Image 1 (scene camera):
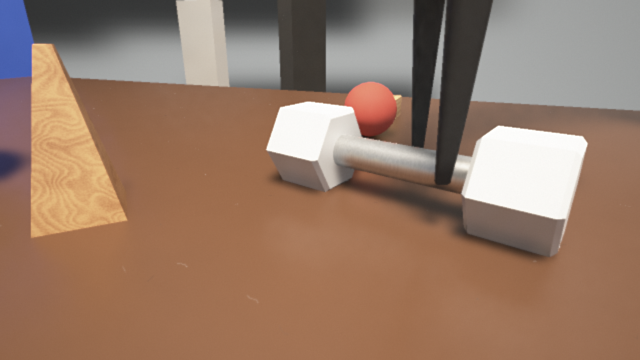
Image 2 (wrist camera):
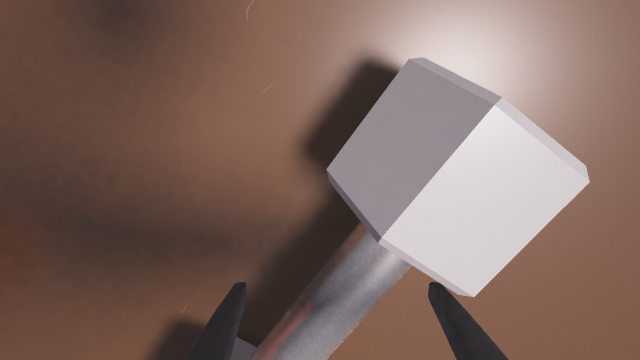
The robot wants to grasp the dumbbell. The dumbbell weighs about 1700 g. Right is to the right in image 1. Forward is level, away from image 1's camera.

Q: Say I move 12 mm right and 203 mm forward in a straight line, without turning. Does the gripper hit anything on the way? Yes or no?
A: Yes
